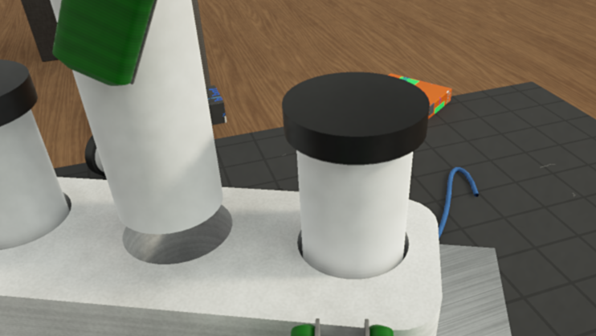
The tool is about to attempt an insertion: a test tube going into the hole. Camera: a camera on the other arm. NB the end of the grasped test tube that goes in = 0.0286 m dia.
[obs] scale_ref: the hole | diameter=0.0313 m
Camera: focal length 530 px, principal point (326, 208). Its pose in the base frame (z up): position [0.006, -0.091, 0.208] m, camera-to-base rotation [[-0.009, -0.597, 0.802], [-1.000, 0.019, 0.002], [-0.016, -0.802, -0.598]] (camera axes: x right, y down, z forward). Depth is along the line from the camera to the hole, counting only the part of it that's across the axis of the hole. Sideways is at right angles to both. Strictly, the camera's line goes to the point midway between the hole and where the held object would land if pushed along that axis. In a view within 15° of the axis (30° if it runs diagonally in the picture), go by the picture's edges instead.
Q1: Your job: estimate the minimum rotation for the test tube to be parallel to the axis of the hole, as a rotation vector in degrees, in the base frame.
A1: [0, 0, 0]
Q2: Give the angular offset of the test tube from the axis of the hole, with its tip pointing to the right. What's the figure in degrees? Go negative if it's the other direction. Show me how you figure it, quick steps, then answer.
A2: Tip at (171, 204)
30 mm back along its center line: (148, 105)
If it were straight, that would be at (148, 105)
The difference has a component of 0.0 px to the right
At about 4.24 px/mm, that's 0.0 / 4.24 = 0.0 mm
Its back end leans asin(0.0 / 30) = 0° that way
Answer: 0
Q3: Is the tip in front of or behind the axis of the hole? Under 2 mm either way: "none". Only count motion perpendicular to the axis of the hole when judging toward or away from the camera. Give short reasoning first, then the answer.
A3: Tip at (171, 204), hole at (178, 227)
Gap along the axis ≈ 9.2 mm
Pushed straight in, it lands at (178, 230)
Its miss has a component of 2.1 px toward the viewer
Scale that way ≈ 2.07 px/mm
Offset = 2.1 / 2.07 = 1.0 mm
Answer: none
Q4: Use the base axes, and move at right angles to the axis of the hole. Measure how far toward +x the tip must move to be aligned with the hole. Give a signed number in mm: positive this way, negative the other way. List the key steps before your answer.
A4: Move to the right ≈ 0.3 mm, along [0.34, -0.94, 0.00]
Move away from the viewer ≈ 1.0 mm, along [0.94, 0.34, 0.00]
x: 0.3 × 0.34 + 1.0 × 0.94 = 1.0 mm
Answer: +1.0
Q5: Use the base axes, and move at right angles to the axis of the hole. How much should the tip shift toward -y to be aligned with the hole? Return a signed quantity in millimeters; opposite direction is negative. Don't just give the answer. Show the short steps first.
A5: Move to the right ≈ 0.3 mm, along [0.34, -0.94, 0.00]
Move away from the viewer ≈ 1.0 mm, along [0.94, 0.34, 0.00]
y: 0.3 × -0.94 + 1.0 × 0.34 = 0.1 mm
Answer: -0.1
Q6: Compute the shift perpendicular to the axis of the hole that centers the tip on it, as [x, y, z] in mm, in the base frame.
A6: [1.1, 0.1, 0.0]
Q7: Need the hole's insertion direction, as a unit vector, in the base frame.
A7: [0.00, 0.00, -1.00]
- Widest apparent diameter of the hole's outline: 111 px
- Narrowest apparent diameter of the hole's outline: 64 px
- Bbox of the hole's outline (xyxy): [122, 196, 232, 264]
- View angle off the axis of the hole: 53 degrees
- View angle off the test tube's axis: 56 degrees
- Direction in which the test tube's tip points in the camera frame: [0.02, 0.80, 0.60]
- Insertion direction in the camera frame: [0.02, 0.80, 0.60]
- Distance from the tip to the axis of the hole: 1.1 mm
